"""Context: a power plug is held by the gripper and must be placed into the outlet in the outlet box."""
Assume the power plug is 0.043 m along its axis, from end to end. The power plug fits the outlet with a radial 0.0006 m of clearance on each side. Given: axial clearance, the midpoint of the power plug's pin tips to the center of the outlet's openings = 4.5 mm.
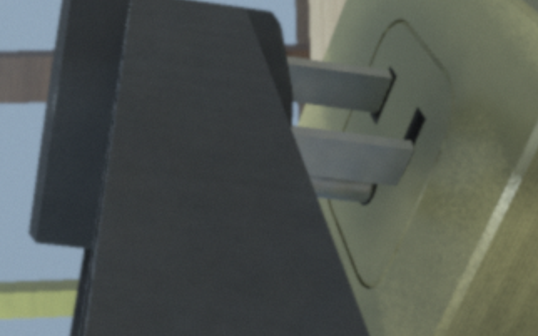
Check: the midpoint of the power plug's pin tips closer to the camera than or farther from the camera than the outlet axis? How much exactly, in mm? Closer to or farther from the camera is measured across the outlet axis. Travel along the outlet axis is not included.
closer, 11 mm

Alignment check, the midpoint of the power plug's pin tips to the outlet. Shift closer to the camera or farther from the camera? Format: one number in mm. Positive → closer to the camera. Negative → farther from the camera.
-11

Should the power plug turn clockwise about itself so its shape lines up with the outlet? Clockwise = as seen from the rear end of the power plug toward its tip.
no

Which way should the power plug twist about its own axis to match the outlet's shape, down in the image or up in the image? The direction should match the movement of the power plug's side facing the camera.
up

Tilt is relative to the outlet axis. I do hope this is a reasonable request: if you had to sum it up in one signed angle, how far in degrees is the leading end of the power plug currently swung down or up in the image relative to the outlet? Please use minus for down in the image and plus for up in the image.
+6°

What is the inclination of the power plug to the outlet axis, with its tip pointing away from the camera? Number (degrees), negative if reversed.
-3

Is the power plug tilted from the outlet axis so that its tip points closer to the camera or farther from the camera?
closer

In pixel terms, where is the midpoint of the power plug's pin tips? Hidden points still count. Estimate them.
x=382, y=154

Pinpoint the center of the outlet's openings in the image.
x=382, y=147

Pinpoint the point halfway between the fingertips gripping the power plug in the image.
x=162, y=110

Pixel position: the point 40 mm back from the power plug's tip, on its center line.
x=74, y=115

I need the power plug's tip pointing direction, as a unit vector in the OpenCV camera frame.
[0.98, 0.14, 0.10]

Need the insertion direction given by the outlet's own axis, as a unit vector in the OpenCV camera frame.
[0.96, 0.25, 0.14]

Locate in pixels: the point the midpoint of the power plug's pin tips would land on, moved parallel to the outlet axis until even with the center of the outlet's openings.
x=414, y=162
